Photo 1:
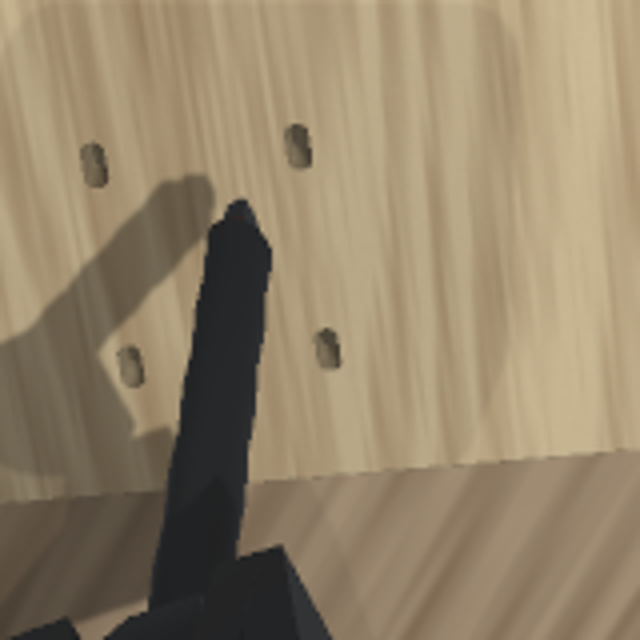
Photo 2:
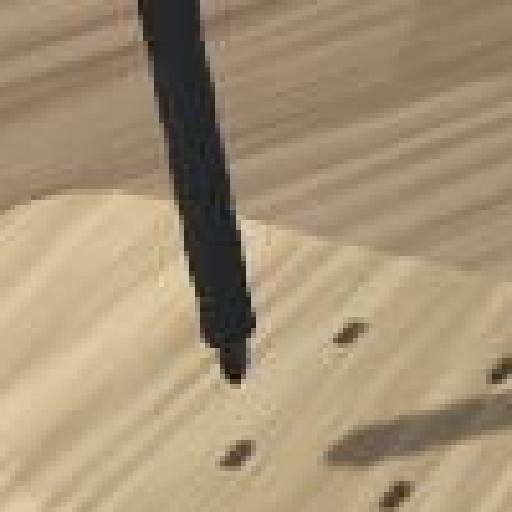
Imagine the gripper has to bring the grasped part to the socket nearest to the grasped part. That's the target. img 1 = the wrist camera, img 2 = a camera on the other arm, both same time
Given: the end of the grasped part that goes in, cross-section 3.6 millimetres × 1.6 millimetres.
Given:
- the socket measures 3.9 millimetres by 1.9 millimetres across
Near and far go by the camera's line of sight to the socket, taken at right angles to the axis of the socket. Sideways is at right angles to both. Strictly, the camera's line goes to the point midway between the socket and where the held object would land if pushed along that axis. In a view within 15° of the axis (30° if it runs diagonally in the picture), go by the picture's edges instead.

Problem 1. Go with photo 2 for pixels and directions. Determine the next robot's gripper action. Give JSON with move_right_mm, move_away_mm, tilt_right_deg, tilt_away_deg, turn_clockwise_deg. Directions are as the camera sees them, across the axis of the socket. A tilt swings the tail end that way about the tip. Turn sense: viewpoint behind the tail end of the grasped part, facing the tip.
{"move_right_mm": -1.5, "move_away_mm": 2.4, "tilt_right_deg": -3, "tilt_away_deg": -5, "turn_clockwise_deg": 17}
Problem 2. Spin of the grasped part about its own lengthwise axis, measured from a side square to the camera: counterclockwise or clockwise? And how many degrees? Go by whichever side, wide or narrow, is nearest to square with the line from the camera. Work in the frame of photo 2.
Hard to tell from this view: somewhere between 36 degrees clockwise and 10 degrees counterclockwise. I'd look again from closer, or from another side.
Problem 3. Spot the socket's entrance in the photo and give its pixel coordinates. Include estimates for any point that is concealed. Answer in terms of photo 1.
(298, 147)
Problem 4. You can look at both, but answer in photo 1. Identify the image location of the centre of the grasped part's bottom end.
(245, 210)
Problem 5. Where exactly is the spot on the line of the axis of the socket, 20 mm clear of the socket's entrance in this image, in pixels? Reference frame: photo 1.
(270, 297)
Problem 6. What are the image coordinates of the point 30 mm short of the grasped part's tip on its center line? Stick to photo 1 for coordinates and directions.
(200, 532)
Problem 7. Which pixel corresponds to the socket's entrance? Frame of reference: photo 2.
(238, 454)
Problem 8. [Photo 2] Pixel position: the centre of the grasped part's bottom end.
(237, 376)
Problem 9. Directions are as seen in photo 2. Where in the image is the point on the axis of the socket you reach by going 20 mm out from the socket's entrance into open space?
(190, 267)
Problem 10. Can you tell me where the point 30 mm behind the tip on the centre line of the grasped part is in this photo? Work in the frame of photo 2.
(177, 52)
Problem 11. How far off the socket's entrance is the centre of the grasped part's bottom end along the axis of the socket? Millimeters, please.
10.0 mm
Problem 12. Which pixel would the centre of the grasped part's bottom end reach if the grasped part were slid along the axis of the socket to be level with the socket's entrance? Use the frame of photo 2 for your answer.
(260, 467)
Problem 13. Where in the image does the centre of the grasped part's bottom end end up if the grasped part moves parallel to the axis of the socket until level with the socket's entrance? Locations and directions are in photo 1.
(260, 141)
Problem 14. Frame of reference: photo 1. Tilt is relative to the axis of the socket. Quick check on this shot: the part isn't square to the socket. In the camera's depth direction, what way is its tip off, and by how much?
Toward the camera, 5°
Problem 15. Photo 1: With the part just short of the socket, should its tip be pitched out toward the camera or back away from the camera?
Back away from the camera
